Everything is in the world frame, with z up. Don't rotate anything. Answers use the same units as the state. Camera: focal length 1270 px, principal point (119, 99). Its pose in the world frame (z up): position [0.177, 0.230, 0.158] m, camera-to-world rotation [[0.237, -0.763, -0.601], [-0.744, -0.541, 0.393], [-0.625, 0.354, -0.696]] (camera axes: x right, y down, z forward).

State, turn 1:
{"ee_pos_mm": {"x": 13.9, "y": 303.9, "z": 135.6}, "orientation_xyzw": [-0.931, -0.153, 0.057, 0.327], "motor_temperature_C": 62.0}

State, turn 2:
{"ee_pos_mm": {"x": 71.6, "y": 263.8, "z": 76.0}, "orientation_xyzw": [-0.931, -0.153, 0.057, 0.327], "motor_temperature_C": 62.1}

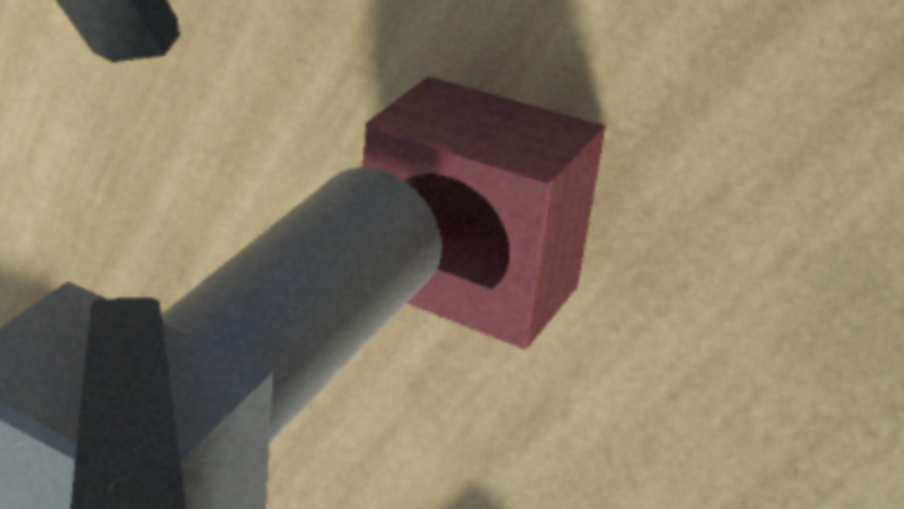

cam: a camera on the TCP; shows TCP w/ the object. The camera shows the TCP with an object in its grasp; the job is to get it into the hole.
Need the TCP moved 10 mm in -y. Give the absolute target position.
{"x": 71.6, "y": 253.8, "z": 76.0}

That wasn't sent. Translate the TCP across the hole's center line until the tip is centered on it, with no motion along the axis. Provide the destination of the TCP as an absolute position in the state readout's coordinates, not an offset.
{"x": 70.9, "y": 257.4, "z": 76.0}

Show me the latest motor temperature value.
62.1 C
